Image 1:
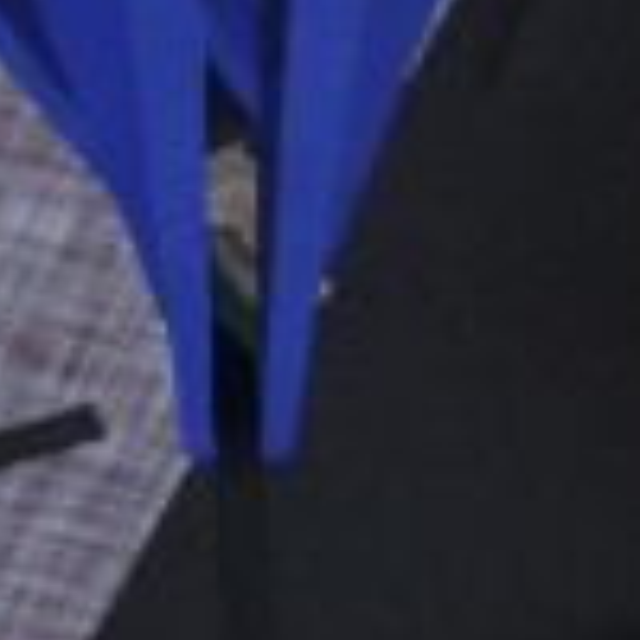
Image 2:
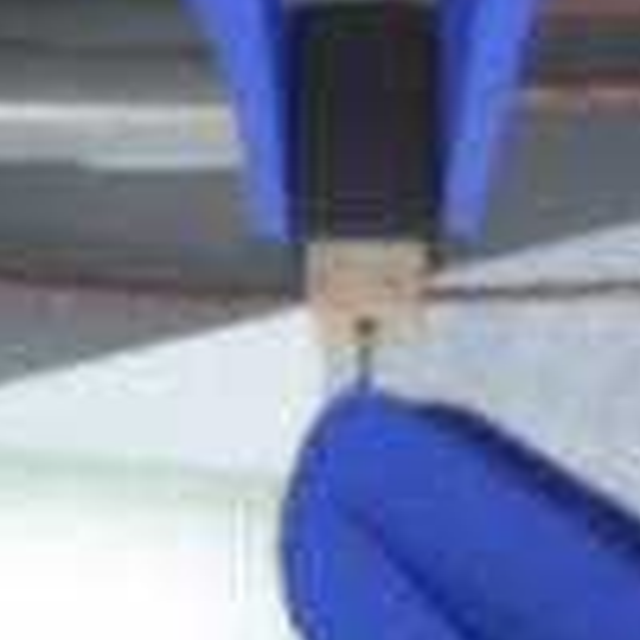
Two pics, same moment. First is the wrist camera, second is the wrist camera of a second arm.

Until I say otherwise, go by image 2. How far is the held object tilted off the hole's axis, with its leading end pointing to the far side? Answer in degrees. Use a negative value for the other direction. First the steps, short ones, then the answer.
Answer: If it were straight, the held object would be seen about 79° from end-on
It's seen about 86° from end-on
Its tail end leans 86 - 79 = 7° to the far side, so its leading end points to the near side
Answer: -7
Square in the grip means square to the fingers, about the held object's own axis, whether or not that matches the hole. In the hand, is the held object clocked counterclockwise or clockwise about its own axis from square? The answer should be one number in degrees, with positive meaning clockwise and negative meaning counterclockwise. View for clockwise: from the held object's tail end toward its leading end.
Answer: -29
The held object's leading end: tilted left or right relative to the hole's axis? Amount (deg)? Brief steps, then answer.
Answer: Leading end at [367, 340]
10 mm back along its center line: [352, 471]
If it were straight, that would be at [369, 471]
The difference has a component of 17.4 px left
At about 13.21 px/mm, that's 17.4 / 13.21 = 1.3 mm
Its tail end leans asin(1.3 / 10) = 7° that way, so its leading end points right
Answer: right, 7°
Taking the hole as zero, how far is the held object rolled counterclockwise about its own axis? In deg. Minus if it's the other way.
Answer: -2
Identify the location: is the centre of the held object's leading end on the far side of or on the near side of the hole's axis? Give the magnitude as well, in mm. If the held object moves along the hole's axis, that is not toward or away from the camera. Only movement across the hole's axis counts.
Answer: near side, 2.8 mm
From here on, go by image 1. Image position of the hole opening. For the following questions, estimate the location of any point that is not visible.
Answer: [245, 261]
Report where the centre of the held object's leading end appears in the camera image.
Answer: [230, 251]
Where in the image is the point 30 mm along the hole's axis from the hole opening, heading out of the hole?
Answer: [282, 513]
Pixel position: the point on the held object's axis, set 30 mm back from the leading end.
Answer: [244, 549]
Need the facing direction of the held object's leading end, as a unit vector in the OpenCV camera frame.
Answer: [-0.06, -0.84, 0.54]
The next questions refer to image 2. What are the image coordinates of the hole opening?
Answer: [366, 328]
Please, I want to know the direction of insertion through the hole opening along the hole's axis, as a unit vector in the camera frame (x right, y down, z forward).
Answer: [-0.02, -0.98, 0.19]
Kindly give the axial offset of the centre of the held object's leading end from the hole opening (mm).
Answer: 1.5 mm
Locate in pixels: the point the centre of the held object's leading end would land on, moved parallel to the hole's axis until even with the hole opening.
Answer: [366, 321]
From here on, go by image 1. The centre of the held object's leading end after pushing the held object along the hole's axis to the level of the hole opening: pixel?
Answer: [228, 240]
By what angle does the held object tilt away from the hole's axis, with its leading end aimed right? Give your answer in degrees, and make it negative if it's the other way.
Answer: +4
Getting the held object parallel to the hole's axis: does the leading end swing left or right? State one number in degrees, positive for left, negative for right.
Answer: +4
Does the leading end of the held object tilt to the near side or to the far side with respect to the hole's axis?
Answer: near side
